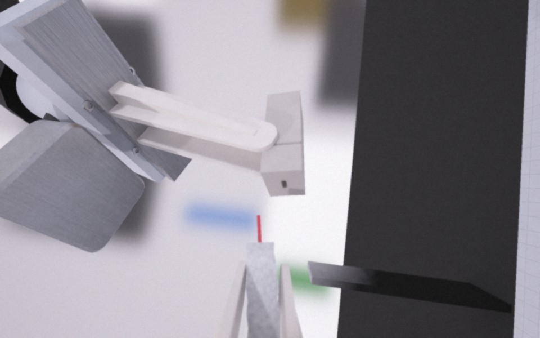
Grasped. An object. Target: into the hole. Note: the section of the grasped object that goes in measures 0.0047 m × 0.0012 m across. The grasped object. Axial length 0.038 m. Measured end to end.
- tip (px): (258, 217)
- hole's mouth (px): (284, 184)
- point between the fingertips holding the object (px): (263, 273)
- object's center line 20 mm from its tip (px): (261, 280)
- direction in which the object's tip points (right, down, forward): [-0.07, -0.81, 0.58]
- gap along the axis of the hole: 12 mm
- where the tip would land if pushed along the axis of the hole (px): (261, 187)
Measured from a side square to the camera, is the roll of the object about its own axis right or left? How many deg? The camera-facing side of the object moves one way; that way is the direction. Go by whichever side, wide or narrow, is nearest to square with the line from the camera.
Unclear from this view: somewhere between 22° left and 13° right. A closer look or another angle would help.
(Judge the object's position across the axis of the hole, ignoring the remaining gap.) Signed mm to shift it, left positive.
-9 mm
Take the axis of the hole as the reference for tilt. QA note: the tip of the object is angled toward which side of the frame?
Left
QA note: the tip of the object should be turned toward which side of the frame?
Right
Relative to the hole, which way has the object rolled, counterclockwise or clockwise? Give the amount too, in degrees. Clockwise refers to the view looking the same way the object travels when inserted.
Unclear from this view: somewhere between 22° clockwise and 13° counterclockwise. A closer look or another angle would help.
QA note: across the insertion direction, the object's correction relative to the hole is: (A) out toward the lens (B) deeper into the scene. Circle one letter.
A
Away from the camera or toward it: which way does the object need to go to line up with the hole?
toward
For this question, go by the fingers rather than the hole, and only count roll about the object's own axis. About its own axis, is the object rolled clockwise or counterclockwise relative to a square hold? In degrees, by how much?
Hard to tell from this view: probably between 28° clockwise and 7° counterclockwise. A closer look or another angle would help.
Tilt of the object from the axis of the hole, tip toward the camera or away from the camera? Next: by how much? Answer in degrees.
2° away
